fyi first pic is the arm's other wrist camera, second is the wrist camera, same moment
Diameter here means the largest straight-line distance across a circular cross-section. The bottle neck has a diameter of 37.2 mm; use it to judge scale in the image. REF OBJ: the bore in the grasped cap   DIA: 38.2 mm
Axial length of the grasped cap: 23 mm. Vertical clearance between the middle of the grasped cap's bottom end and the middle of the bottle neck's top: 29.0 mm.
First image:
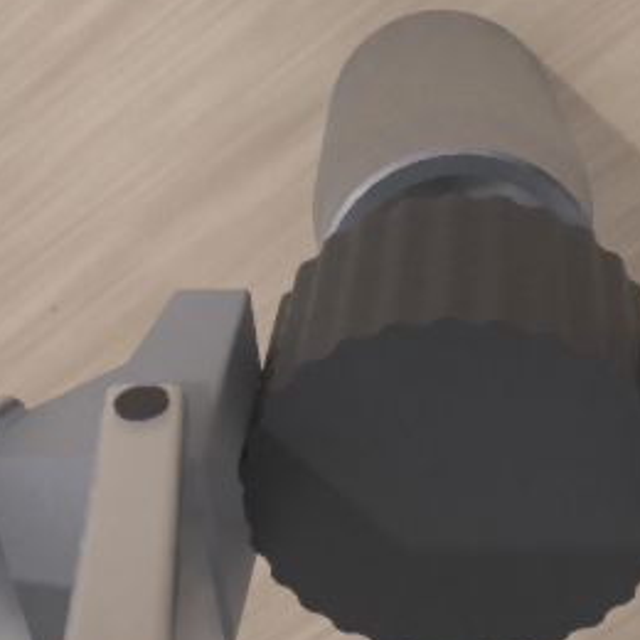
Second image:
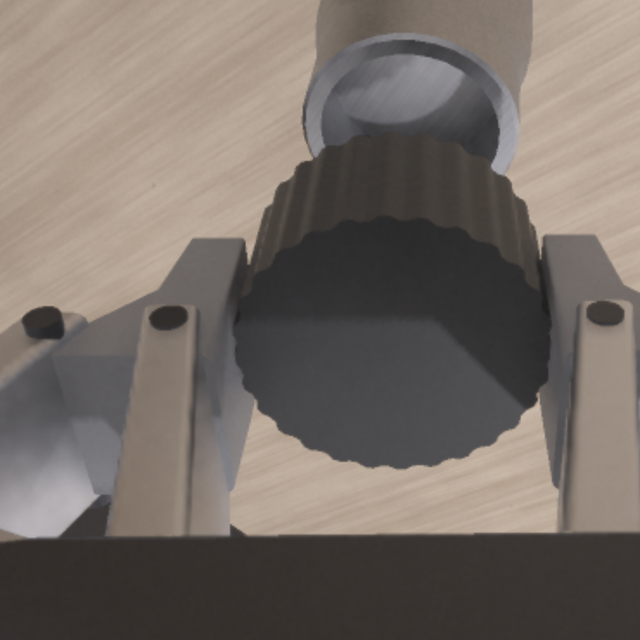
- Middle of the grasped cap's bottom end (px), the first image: (466, 367)
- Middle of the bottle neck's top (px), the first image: (462, 290)
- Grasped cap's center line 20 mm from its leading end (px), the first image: (461, 483)
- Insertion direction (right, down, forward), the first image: [-0.08, -0.44, 0.89]
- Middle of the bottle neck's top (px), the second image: (409, 134)
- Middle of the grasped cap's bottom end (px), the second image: (398, 260)
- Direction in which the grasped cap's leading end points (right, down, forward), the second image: [0.00, -0.60, 0.80]
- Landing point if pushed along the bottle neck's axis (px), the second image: (414, 145)
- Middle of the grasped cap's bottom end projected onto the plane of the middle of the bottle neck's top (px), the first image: (456, 273)
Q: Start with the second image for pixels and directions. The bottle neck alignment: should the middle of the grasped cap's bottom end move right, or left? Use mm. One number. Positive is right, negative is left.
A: -1.0
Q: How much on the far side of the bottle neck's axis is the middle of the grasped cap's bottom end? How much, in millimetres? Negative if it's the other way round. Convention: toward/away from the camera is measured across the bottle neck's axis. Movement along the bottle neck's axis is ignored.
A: 2.2
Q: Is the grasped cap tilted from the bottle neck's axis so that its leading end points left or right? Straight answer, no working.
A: Left
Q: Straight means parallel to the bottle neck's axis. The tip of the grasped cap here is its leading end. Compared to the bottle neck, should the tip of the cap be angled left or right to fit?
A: Right.
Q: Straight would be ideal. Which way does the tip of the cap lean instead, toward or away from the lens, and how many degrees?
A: Away from the lens, 11°
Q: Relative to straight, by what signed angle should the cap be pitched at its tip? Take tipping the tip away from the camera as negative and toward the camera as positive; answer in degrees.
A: +11°
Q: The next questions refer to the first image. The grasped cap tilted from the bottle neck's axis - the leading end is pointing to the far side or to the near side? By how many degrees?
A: Near side, 10 deg
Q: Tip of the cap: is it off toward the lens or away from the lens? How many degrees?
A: Toward the lens, 10°
